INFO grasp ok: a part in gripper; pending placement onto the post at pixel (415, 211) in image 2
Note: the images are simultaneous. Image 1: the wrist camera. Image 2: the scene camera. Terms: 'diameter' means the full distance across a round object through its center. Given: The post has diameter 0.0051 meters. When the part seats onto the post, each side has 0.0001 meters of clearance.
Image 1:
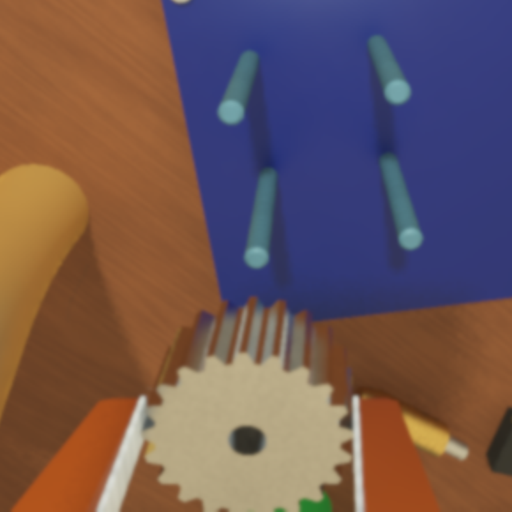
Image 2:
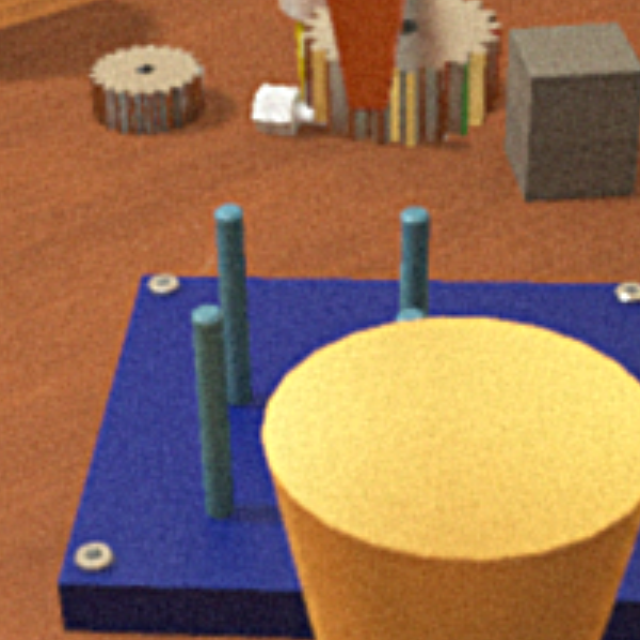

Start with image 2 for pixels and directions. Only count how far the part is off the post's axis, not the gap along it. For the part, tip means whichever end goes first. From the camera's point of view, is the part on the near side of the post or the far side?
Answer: The near side.
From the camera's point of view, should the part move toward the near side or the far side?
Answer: Toward the far side.
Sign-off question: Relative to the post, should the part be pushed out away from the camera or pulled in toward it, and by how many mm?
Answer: Out away from the camera, 30 mm
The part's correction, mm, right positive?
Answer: 3 mm
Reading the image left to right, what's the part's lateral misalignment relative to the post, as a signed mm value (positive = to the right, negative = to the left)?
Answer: -3 mm
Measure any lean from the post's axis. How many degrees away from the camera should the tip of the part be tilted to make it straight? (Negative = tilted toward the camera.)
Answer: -2°
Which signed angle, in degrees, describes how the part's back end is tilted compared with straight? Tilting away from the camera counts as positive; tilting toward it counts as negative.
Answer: -2°
